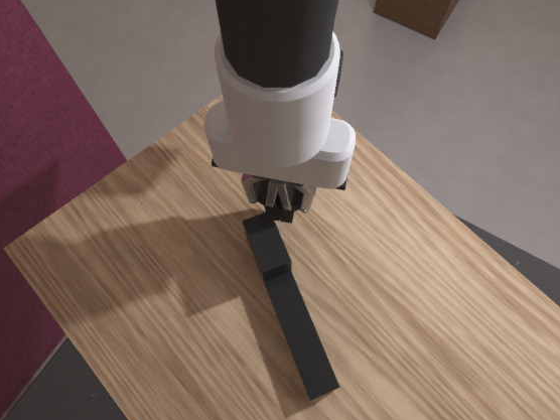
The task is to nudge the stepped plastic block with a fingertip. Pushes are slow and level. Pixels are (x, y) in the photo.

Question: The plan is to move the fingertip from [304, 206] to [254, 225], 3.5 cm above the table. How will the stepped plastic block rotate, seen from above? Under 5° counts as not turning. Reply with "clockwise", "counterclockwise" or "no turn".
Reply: counterclockwise

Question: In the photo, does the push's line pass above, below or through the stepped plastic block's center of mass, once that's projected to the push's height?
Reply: Above it

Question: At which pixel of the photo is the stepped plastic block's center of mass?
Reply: [281, 284]
